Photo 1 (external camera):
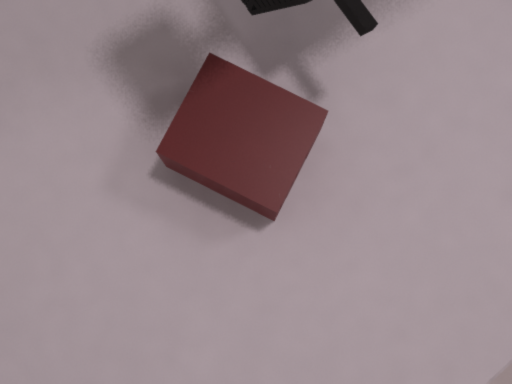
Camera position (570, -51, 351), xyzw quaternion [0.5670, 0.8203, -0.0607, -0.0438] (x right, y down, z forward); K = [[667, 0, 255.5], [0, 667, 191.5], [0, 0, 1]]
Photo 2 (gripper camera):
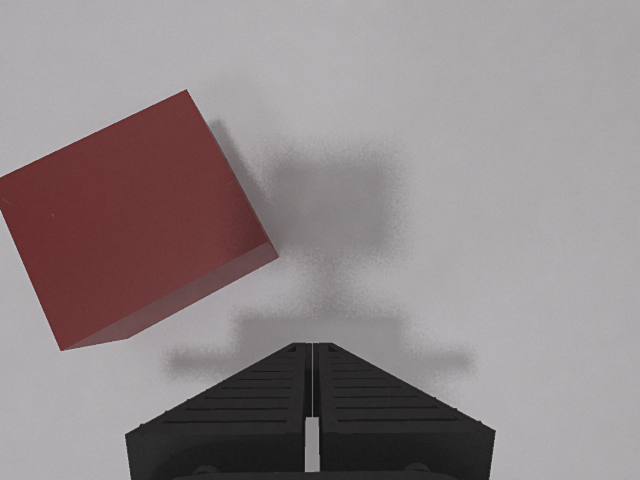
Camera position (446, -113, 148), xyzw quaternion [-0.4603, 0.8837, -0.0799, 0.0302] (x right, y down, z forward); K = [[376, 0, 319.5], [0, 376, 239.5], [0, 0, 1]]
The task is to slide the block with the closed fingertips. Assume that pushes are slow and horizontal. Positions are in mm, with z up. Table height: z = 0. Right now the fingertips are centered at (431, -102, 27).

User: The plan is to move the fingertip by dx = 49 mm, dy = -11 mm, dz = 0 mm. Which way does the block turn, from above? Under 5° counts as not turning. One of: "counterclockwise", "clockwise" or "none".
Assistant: counterclockwise
